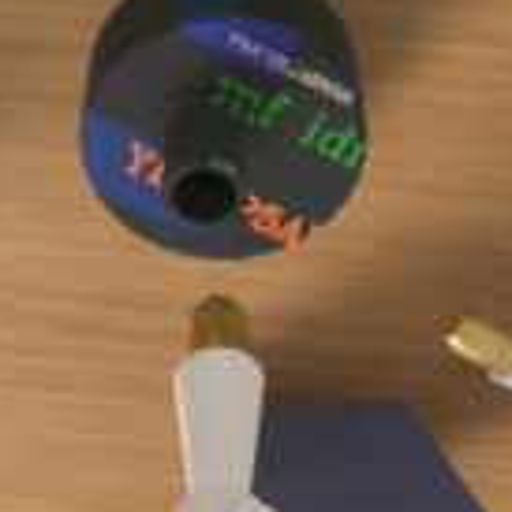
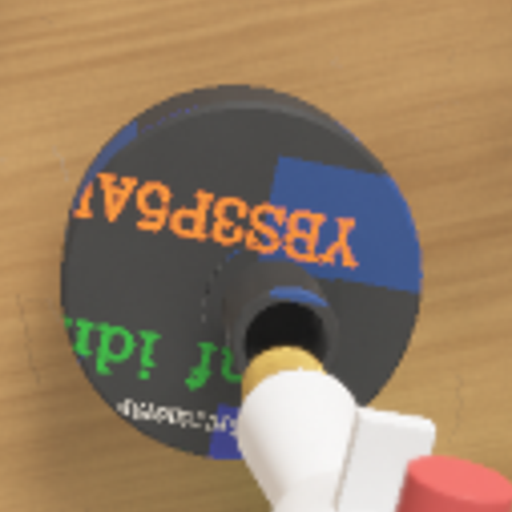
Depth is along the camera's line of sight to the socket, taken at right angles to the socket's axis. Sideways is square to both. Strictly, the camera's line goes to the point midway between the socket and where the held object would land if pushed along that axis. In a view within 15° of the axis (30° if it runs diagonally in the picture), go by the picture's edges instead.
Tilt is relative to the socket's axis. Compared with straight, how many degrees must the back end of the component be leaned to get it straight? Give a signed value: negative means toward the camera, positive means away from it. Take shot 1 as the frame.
+2°
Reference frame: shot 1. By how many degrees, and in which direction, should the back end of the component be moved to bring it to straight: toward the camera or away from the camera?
2°, away from the camera
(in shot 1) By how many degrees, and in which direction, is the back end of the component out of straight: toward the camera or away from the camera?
2°, toward the camera
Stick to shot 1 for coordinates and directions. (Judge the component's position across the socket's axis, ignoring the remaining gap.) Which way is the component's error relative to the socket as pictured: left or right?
Right
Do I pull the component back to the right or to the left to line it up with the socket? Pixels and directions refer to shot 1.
left
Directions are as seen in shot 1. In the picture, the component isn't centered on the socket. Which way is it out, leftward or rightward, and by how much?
Rightward, 2.1 mm
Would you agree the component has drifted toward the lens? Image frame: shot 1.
No
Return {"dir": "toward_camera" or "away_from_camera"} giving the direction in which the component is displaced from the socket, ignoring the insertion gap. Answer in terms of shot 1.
{"dir": "away_from_camera"}
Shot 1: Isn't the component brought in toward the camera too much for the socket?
No
